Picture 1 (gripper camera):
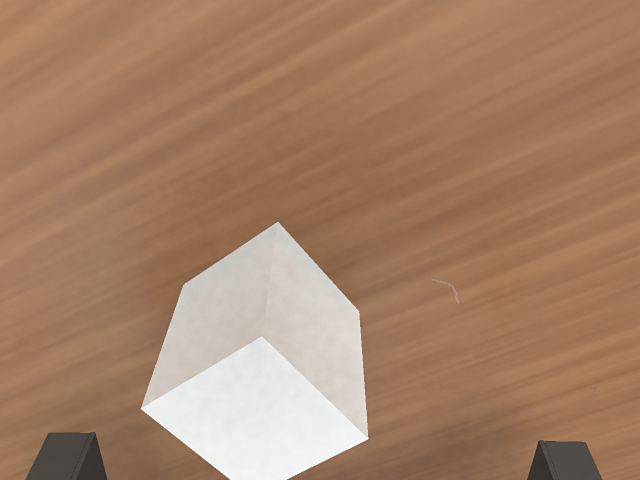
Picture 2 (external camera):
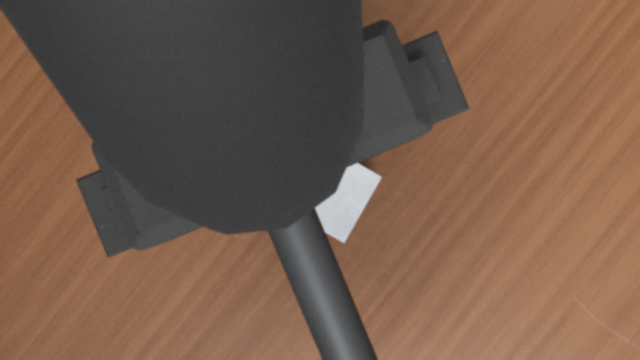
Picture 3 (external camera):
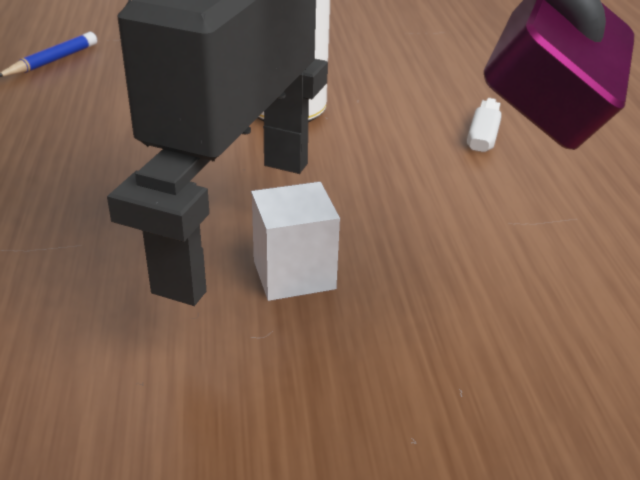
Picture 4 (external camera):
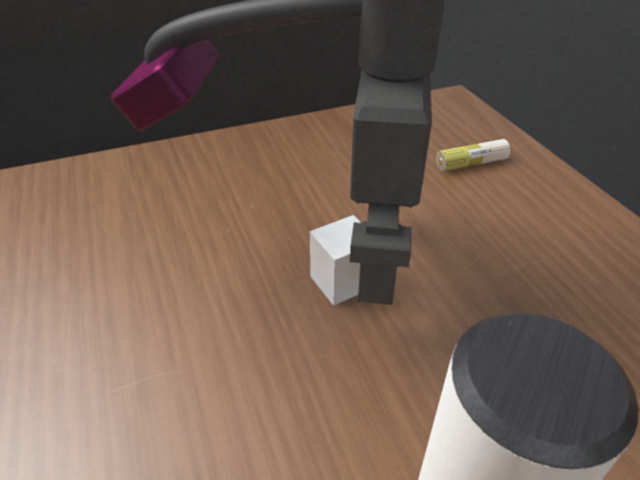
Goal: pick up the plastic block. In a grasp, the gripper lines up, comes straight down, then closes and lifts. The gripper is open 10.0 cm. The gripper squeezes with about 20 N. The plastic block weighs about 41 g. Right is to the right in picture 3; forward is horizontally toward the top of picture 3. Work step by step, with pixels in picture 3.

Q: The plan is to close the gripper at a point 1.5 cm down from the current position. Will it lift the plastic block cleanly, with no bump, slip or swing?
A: Open fingertips: (188, 312) and (281, 194)
Their height above the table: 1.9 cm
Way in: clear.
The fingers overlap it by 2.4 cm from their tips.
They meet a corner or a slope.
That's too steep for friction to hold.
Answer: No
